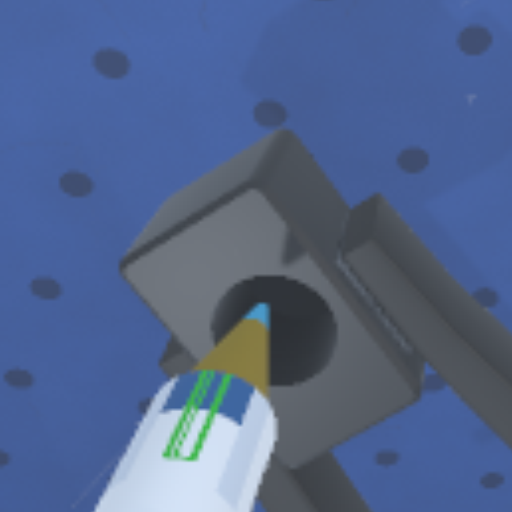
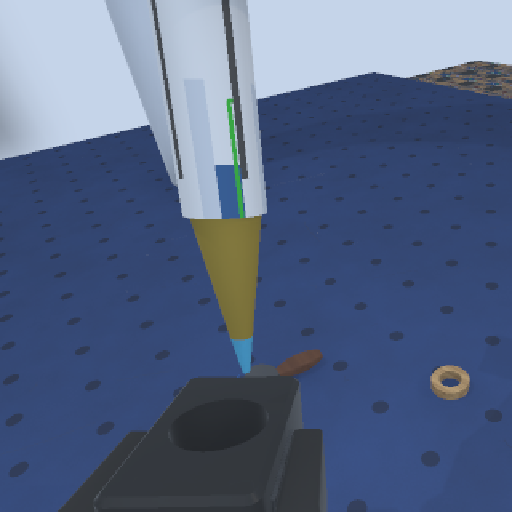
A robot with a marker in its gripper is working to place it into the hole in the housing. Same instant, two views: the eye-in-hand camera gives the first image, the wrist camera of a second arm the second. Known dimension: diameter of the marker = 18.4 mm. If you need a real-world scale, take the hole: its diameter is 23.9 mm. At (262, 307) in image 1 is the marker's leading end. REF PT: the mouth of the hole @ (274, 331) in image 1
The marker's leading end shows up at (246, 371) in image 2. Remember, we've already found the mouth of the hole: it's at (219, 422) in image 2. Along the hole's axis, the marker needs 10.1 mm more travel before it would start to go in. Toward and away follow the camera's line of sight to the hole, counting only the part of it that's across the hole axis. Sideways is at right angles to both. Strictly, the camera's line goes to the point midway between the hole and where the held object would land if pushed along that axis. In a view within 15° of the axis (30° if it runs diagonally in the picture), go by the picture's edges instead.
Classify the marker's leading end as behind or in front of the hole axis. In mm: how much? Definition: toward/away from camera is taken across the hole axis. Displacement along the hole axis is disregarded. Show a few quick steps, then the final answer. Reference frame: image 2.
Image 2: leading end at (246, 371), hole at (219, 422)
Image 1: leading end at (262, 307), hole at (274, 331)
Let g be the gap along the axis, d the offset away from image 2's camera, and s the offset to the right in image 2
s ≈ 8.1 mm
In image 2 it looks 11.6 mm out along the axis: 0.86 g + 0.51 d - 0.02 s = 11.6
In image 1 it looks -3.5 mm across the axis (right is positive): -0.96 d + 0.28 s = -3.5
Solving: g = 10.1 mm, d = 6.0 mm
Final answer: 6.0 mm behind
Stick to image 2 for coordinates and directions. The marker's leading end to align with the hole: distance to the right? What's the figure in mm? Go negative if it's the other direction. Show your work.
Leading end at (246, 371), hole at (219, 422)
Gap along the axis ≈ 10.1 mm
Pushed straight in, it lands at (250, 405)
Its miss has a component of 32.9 px to the right
Scale that way ≈ 4.07 px/mm
Offset = 32.9 / 4.07 = 8.1 mm
Final answer: -8.1
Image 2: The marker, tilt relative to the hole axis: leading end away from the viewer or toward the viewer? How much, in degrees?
0°
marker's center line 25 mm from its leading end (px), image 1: (234, 375)
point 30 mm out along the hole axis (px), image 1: (243, 413)
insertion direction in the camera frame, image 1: [-0.02, -0.42, 0.91]
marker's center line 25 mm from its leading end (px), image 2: (234, 278)
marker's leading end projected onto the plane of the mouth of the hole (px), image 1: (272, 283)
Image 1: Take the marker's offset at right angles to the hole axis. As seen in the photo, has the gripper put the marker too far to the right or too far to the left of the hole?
It has put it too far to the left.
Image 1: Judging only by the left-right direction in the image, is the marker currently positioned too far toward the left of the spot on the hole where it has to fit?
Yes
